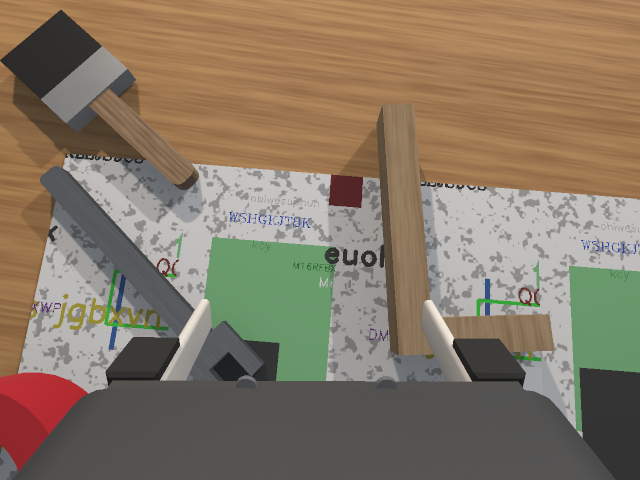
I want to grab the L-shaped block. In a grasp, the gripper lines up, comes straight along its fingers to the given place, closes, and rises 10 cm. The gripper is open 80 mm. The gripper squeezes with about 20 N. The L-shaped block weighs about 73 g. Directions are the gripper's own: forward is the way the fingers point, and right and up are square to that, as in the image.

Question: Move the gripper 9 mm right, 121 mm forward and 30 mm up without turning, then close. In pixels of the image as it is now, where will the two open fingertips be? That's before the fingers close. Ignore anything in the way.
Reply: (270, 178) and (393, 179)

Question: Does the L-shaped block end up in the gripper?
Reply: No

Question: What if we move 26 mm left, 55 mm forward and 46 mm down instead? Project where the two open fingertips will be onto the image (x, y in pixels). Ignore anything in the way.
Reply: (196, 336) and (341, 337)

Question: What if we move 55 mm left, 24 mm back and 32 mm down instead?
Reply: (39, 431) and (272, 431)

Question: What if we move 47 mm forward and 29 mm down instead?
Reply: (239, 316) and (393, 317)

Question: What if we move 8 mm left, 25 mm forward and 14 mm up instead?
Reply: (204, 256) and (391, 257)

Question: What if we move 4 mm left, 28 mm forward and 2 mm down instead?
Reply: (219, 286) and (398, 287)

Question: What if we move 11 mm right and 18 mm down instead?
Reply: (242, 354) and (445, 355)

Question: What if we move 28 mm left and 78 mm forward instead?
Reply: (197, 244) and (338, 245)

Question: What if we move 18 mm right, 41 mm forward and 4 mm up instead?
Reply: (271, 262) and (438, 263)
